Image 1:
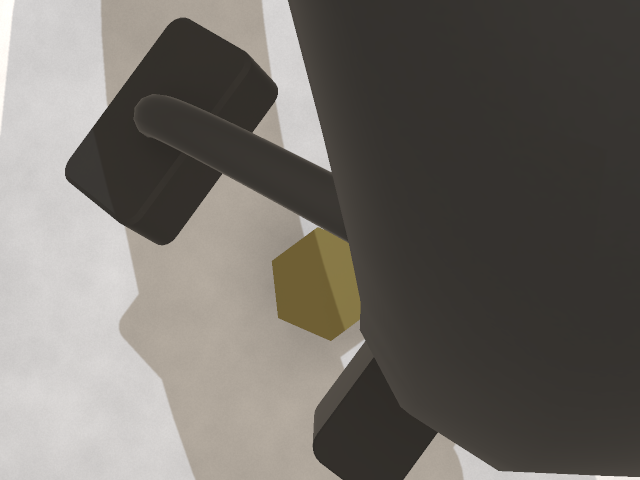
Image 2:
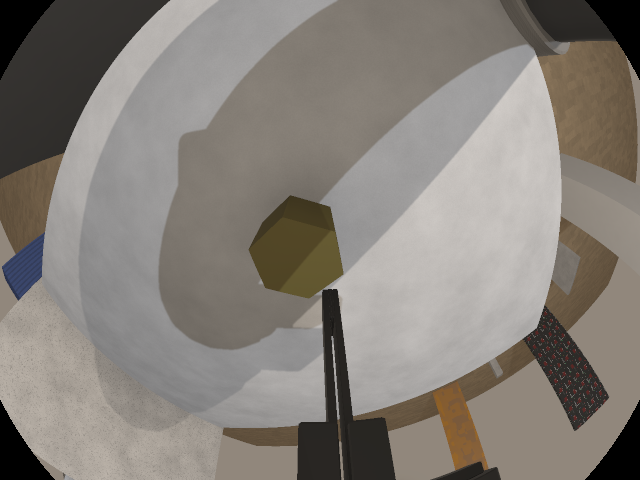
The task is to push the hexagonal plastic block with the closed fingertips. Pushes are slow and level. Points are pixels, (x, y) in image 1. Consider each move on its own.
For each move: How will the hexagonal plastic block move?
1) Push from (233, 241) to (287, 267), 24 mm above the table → It slides along with almost no turn.
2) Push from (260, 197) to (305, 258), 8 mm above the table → It slides along with almost no turn.
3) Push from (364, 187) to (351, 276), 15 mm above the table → It slides, and turns clockwise by about 20° (seen from above).
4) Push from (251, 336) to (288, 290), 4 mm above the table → It slides, and turns clockwise by about 10° (seen from above).
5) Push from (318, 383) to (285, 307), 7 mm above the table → It slides, and turns clockwise by about 20° (seen from above).
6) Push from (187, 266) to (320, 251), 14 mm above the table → It slides, and turns clockwise by about 40° (seen from above).
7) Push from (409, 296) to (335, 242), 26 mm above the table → It slides, and turns counterclockwise by about 40° (seen from above).
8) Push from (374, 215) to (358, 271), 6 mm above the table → It slides, and turns clockwise by about 15° (seen from above).
